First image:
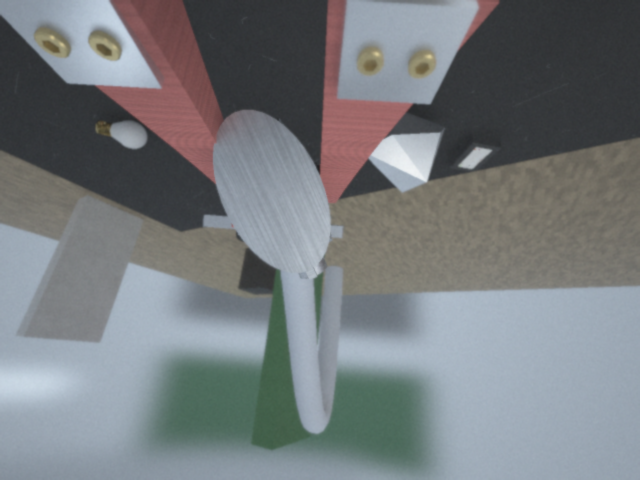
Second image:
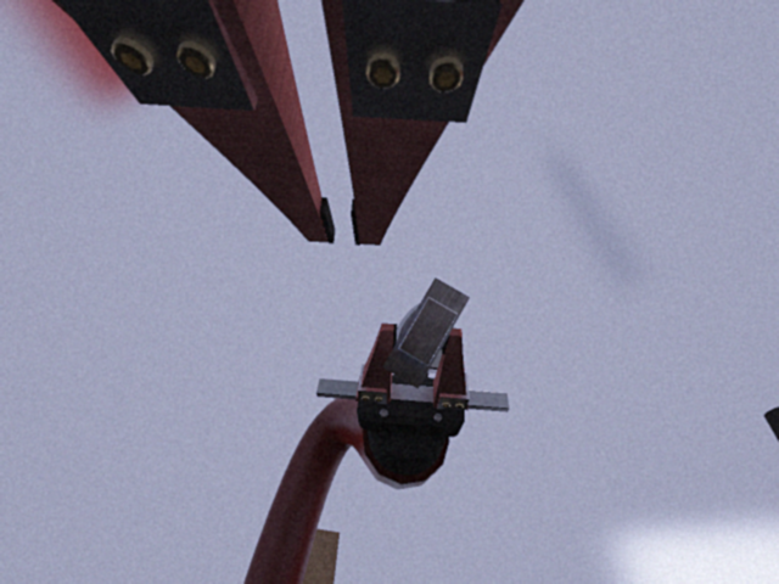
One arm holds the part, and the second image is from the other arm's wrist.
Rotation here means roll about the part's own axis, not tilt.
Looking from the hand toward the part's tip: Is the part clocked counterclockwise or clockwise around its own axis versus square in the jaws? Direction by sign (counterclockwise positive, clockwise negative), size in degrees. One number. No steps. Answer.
26.6
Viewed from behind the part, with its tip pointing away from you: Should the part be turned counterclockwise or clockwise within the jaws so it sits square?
clockwise
